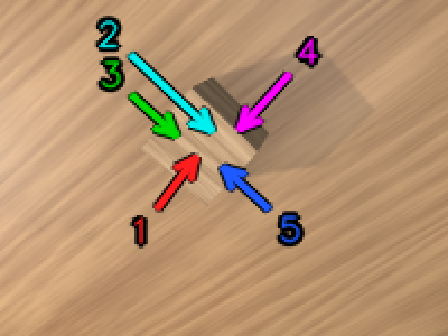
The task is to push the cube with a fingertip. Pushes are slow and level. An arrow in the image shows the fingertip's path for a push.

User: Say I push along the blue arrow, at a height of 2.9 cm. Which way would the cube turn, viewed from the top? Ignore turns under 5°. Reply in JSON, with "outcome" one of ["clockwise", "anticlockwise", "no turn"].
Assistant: {"outcome": "no turn"}
